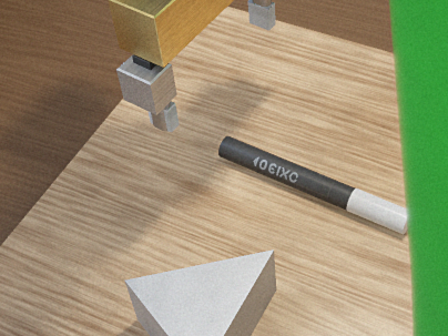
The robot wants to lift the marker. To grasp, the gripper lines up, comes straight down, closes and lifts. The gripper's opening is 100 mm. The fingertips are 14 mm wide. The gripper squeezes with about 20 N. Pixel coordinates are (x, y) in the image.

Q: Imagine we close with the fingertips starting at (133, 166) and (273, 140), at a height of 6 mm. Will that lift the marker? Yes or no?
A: No
